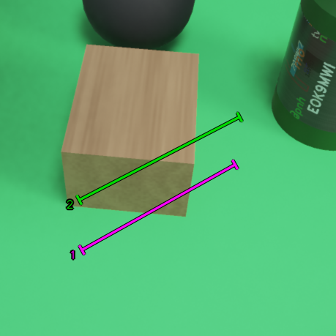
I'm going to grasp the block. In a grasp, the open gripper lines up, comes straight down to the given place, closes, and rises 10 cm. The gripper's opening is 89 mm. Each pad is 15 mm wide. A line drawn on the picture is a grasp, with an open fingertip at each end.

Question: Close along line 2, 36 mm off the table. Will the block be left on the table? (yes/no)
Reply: yes
